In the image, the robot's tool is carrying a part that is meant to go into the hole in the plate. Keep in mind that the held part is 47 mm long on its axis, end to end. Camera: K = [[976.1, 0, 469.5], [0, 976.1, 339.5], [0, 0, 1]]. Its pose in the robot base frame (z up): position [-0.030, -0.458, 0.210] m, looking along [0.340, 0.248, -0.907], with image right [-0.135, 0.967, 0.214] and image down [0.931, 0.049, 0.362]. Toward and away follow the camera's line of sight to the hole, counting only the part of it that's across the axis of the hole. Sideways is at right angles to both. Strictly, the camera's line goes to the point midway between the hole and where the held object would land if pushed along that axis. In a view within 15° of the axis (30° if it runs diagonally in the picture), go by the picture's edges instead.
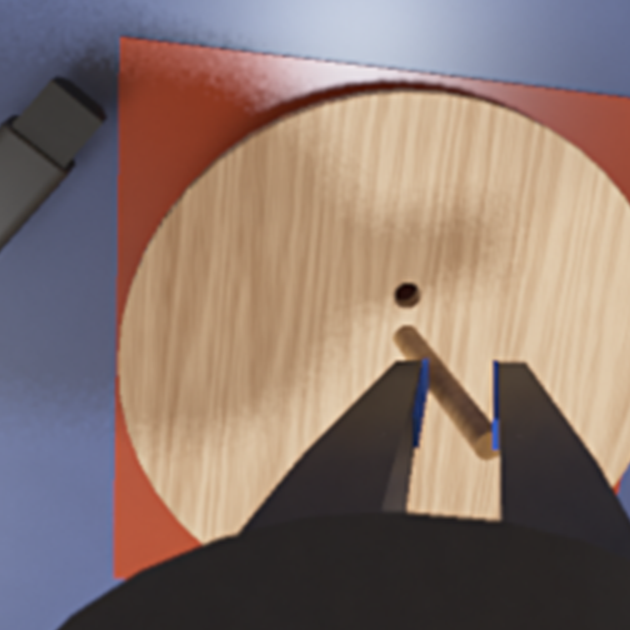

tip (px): (405, 337)
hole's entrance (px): (407, 295)
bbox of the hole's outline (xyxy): [393, 282, 421, 308]
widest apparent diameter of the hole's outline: 28 px
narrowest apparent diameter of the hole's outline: 26 px
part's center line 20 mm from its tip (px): (437, 378)
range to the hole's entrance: 24.6 cm
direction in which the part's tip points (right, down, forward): [-0.37, -0.42, 0.83]
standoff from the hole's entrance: 34.9 mm
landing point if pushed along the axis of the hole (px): (384, 286)
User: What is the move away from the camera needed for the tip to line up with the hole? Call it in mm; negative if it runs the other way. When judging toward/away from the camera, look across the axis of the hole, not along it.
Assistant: 4.7
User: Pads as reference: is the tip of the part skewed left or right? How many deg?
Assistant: 23 deg left
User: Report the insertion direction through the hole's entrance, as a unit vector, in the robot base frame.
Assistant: [0.00, 0.00, -1.00]
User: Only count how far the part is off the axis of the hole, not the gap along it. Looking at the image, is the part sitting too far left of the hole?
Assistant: Yes
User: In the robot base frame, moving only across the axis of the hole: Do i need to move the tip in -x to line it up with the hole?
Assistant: no
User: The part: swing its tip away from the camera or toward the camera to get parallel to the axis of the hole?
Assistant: away
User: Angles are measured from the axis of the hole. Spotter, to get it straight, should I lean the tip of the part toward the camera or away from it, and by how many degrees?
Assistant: Away from the camera, 8°
